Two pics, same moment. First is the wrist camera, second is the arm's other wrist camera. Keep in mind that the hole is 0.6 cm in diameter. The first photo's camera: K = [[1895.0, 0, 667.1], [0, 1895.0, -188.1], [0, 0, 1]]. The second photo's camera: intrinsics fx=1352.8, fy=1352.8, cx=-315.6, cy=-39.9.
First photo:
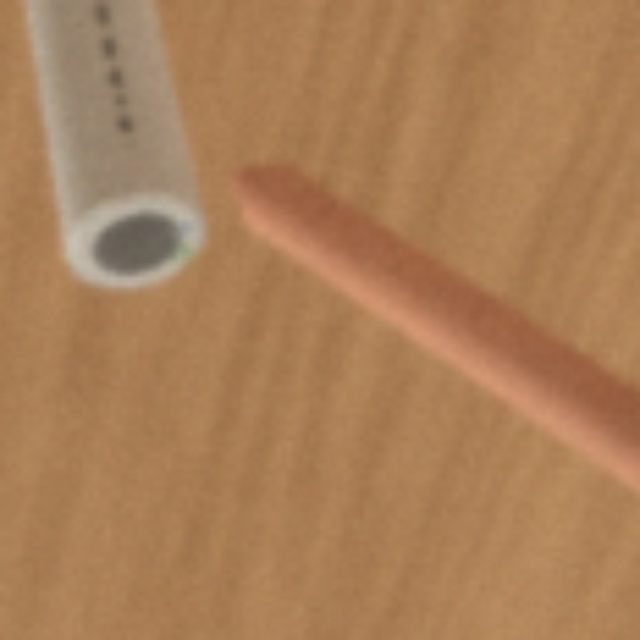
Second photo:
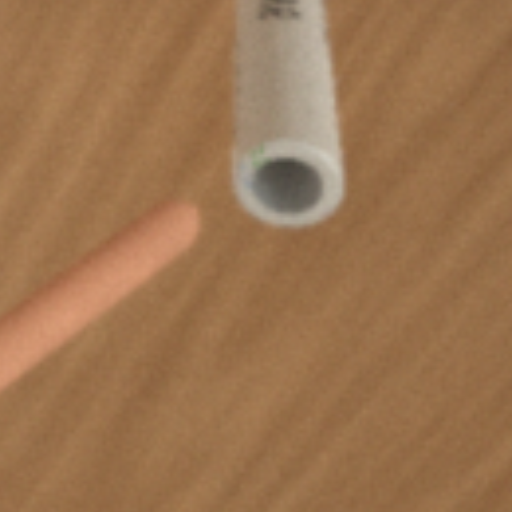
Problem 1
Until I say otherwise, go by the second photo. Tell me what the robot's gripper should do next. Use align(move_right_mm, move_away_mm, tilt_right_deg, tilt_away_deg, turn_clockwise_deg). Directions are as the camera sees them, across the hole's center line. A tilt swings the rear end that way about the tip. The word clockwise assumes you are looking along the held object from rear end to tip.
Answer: align(8.1, -3.1, 31, 0, 0)
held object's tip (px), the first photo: (242, 177)
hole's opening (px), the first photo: (137, 244)
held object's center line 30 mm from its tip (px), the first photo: (579, 400)
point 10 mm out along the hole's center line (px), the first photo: (161, 362)
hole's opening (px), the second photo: (287, 186)
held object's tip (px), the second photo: (191, 211)
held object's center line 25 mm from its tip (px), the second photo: (18, 339)
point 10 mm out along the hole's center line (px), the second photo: (290, 250)
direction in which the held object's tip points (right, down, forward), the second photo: [0.78, -0.33, 0.53]
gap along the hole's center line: 1 mm
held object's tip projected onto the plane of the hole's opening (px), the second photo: (191, 208)
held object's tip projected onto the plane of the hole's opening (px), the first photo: (240, 171)
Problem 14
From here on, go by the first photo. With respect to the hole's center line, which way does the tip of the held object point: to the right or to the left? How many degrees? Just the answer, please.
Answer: left, 31°
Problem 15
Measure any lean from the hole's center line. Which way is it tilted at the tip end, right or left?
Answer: left
